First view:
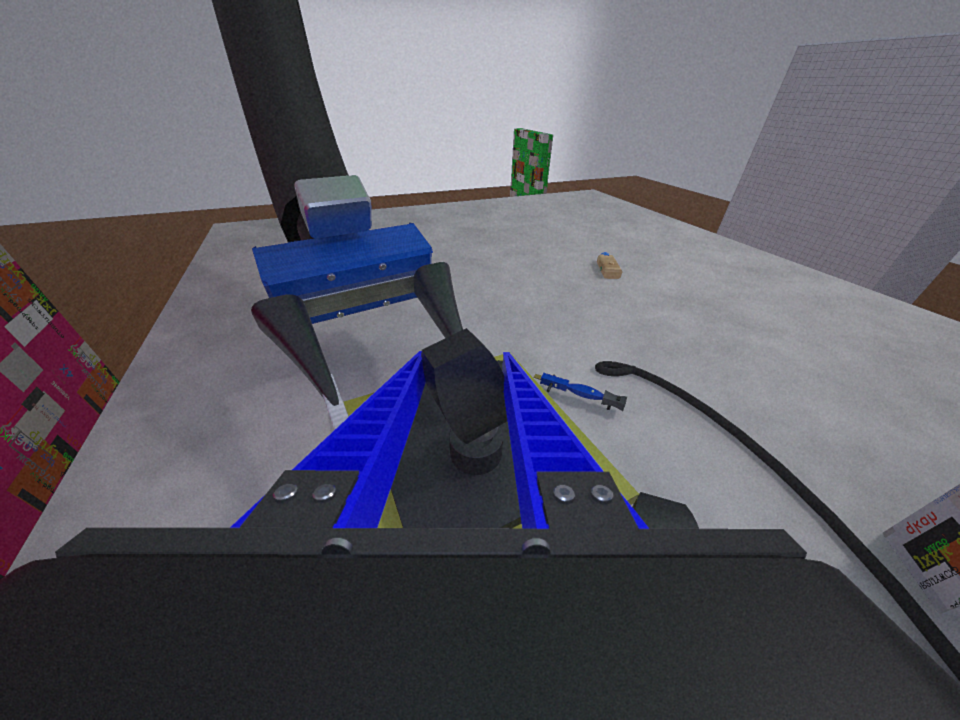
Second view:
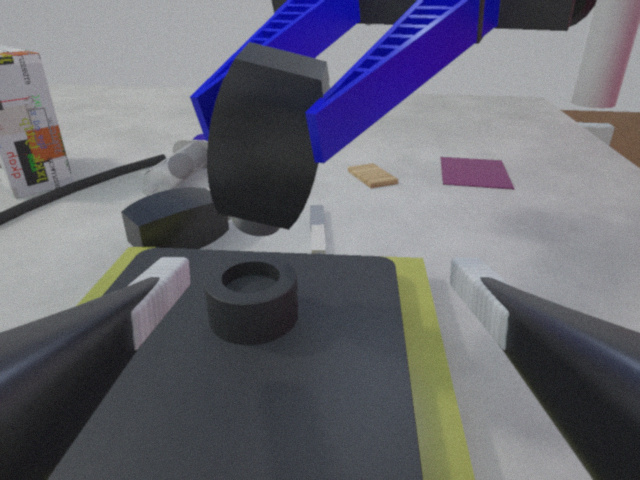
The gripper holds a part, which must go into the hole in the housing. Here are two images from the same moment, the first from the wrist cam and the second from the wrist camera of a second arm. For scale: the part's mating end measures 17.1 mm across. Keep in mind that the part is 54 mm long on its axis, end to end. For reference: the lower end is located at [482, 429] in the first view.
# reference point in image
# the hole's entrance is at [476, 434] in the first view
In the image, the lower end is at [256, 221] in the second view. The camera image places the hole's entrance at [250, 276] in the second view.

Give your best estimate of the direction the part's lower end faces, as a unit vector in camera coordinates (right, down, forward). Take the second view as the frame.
[-0.21, 0.78, 0.59]

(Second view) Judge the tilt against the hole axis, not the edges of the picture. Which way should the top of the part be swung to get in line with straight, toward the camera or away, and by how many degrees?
Away from the camera, 11°

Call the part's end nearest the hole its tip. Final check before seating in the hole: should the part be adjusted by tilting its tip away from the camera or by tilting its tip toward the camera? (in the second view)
It should be adjusted by tilting its tip 11° toward the camera.

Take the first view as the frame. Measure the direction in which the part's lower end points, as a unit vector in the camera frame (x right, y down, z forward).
[0.24, 0.77, 0.59]

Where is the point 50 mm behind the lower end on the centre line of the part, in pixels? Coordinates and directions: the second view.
[281, 75]

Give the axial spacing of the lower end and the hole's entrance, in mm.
15.5 mm

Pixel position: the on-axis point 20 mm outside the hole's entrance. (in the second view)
[246, 222]

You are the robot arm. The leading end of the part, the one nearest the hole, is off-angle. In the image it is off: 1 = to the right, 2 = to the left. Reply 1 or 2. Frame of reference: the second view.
2

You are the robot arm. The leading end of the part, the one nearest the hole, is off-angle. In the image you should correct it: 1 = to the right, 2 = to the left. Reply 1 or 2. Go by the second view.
1

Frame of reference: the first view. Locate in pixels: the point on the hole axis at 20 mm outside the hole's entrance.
[476, 410]

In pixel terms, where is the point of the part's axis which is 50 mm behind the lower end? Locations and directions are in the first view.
[454, 354]

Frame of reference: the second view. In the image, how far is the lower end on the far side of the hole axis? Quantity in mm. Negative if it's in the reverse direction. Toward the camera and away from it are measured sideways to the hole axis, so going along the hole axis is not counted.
9.4

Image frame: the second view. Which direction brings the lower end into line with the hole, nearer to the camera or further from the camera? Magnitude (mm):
nearer, 9.4 mm

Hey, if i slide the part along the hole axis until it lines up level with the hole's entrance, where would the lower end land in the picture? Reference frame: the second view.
[259, 261]

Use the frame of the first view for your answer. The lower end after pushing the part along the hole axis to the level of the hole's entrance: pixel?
[482, 448]
